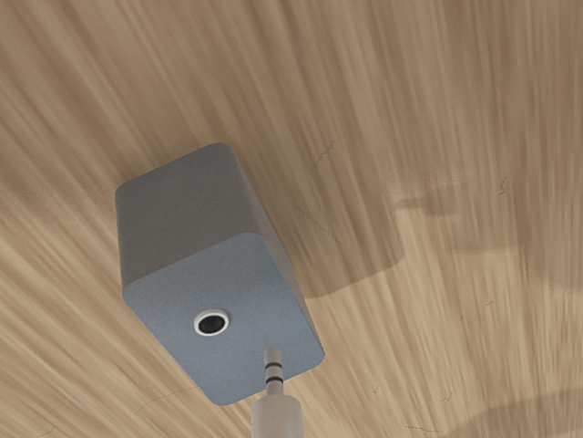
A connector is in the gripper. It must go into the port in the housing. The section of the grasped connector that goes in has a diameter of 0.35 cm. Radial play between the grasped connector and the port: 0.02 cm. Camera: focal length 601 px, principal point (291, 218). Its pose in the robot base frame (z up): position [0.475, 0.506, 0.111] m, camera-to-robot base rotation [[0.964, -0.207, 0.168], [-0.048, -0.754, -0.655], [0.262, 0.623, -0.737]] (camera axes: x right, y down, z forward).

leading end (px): (272, 350)
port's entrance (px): (211, 324)
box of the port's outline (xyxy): [202, 318, 220, 330]
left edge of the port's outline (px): (202, 327)
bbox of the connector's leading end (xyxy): [266, 347, 278, 354]
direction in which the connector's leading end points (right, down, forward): [-0.08, -0.64, 0.76]
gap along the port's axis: 0.96 cm
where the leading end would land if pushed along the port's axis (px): (262, 317)
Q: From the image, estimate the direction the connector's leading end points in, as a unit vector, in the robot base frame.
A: [0.19, -0.01, -0.98]
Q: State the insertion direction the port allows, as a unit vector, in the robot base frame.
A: [0.00, 0.00, -1.00]
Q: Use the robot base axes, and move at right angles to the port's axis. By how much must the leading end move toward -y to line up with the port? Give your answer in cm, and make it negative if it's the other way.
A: -0.18
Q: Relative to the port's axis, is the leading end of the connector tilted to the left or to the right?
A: right
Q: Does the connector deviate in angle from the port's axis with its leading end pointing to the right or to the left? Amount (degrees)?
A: 11° right
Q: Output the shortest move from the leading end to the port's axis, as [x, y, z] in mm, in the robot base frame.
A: [-11.3, 1.8, 0.0]
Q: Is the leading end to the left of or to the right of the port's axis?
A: right
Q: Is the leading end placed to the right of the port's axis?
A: yes
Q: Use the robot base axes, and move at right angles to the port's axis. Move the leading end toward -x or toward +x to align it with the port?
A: -x
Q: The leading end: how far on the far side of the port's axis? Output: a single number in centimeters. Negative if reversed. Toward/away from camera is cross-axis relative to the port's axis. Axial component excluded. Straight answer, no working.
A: +0.24
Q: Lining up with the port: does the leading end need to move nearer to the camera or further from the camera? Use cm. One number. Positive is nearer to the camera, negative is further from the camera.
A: +0.24
